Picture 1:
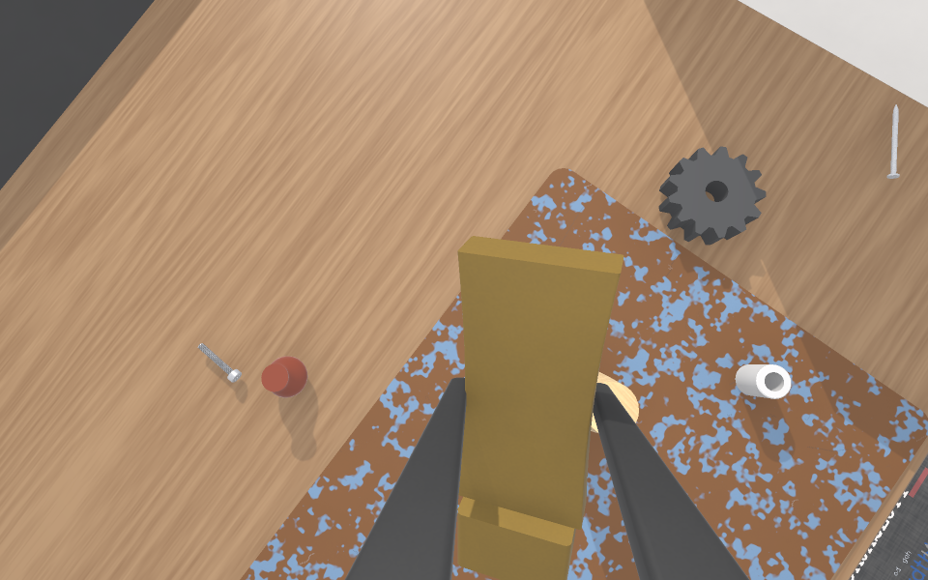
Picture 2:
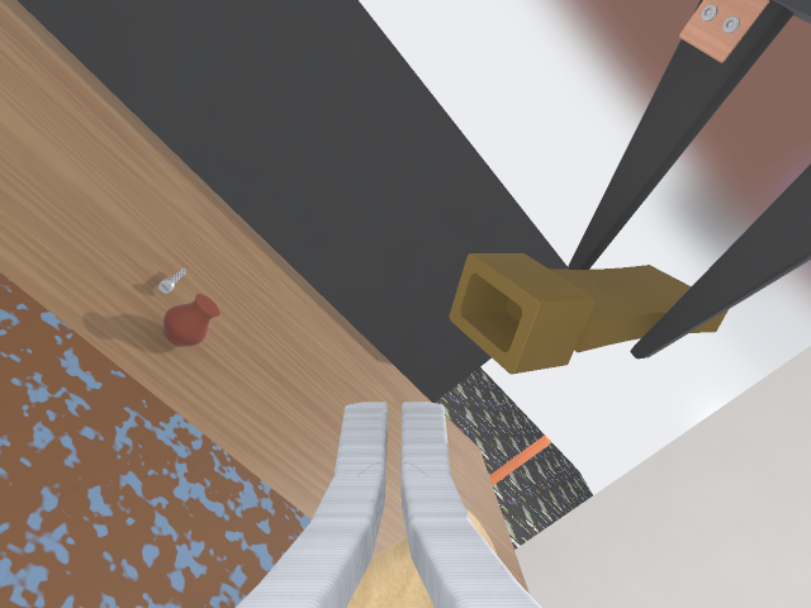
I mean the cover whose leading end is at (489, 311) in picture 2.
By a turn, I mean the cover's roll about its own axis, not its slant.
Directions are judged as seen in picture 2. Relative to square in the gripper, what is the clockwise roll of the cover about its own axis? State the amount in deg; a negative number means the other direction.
-16

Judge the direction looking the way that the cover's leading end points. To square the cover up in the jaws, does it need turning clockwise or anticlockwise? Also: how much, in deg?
16 degrees anticlockwise
